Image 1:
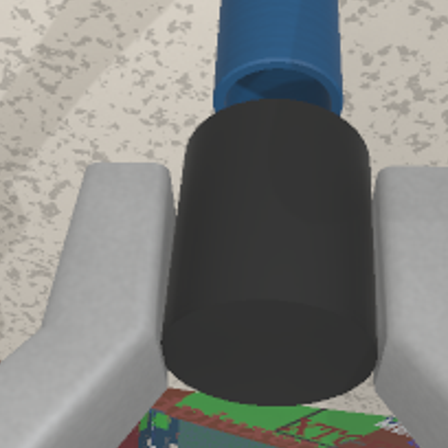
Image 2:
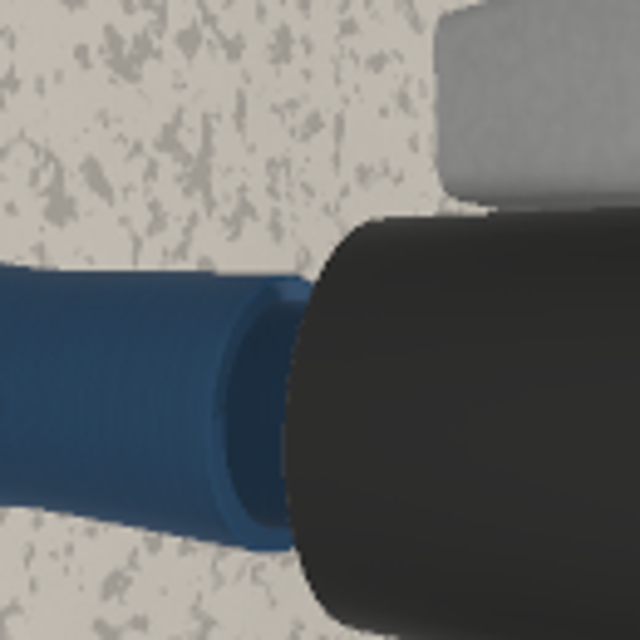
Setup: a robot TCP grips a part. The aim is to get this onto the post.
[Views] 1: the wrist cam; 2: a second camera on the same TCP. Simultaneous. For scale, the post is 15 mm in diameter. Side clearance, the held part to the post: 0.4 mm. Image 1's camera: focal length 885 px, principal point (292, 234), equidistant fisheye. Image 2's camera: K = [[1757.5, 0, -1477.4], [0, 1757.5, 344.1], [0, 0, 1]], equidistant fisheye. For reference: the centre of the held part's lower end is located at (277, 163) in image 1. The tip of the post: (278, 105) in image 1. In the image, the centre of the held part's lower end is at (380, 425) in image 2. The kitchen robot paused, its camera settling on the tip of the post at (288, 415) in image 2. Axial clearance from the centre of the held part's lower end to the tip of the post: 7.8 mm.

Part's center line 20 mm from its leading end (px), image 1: (270, 318)
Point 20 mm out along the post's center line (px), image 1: (276, 253)
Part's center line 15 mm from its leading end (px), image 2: (606, 441)
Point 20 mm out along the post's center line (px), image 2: (562, 446)
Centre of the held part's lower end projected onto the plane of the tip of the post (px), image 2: (280, 414)
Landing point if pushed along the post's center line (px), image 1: (277, 110)
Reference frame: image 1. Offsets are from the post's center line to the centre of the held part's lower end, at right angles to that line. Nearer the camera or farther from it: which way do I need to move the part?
Nearer the camera.
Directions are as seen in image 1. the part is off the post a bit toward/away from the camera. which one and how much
away, 0.8 mm
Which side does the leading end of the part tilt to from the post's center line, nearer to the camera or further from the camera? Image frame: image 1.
Further
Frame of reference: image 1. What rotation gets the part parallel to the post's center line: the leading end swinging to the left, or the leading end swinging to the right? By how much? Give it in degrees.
Left, 1.5°
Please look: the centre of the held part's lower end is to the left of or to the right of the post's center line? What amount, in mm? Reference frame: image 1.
0.0 mm
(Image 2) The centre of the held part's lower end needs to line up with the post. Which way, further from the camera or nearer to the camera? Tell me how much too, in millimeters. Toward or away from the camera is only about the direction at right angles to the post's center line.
Further, 0.8 mm
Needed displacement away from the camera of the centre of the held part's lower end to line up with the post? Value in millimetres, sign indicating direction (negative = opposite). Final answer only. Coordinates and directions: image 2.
0.8
